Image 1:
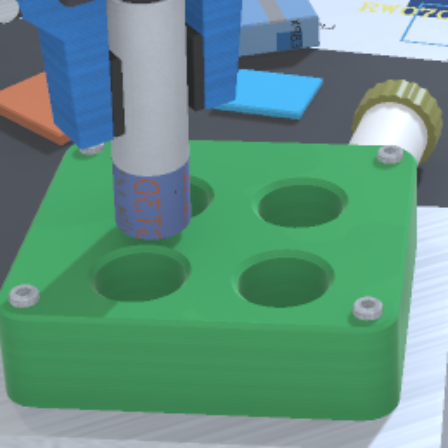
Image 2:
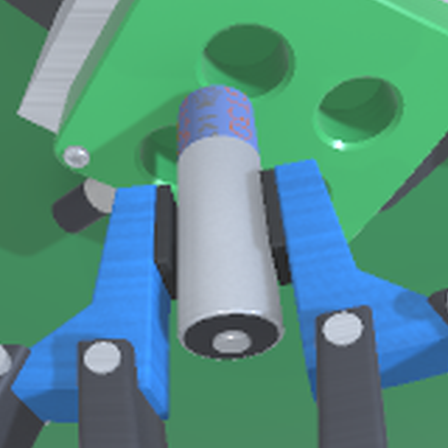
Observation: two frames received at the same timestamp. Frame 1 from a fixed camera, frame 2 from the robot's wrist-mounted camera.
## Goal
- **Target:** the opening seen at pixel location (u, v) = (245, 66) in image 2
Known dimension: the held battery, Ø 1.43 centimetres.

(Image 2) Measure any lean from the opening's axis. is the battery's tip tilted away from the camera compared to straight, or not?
no
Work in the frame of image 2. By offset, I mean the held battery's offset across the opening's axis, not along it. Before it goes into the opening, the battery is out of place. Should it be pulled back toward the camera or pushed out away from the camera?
Pulled back
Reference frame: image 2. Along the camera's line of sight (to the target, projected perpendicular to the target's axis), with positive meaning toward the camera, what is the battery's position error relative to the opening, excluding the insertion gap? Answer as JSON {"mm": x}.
{"mm": -9.0}
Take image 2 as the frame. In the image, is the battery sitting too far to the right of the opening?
No
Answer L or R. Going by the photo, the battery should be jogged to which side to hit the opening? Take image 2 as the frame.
R
